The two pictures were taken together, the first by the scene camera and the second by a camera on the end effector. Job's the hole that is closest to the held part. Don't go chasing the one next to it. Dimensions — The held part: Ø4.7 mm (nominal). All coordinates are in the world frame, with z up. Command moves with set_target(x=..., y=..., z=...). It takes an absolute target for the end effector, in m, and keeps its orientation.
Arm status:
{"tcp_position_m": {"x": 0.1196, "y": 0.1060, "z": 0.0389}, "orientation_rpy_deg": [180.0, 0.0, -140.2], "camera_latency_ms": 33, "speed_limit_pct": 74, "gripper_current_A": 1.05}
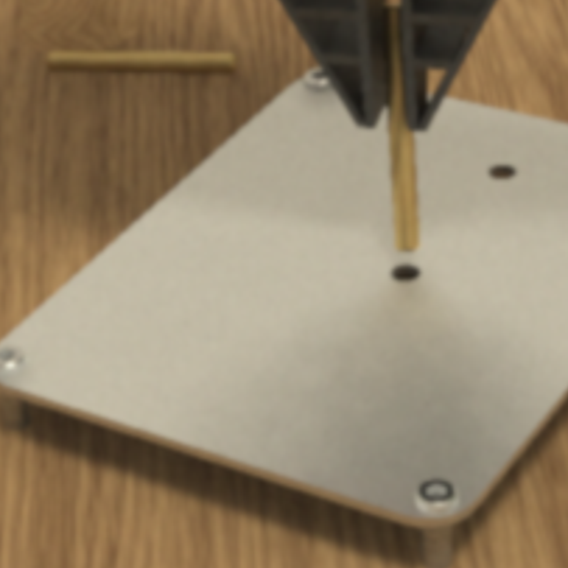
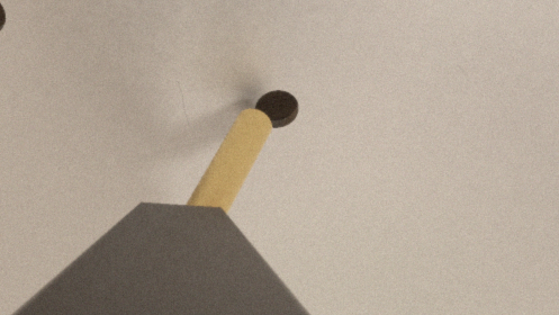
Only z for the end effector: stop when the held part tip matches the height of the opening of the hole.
set_target(x=0.1196, y=0.1060, z=0.0357)

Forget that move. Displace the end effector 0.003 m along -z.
set_target(x=0.1196, y=0.1060, z=0.0359)
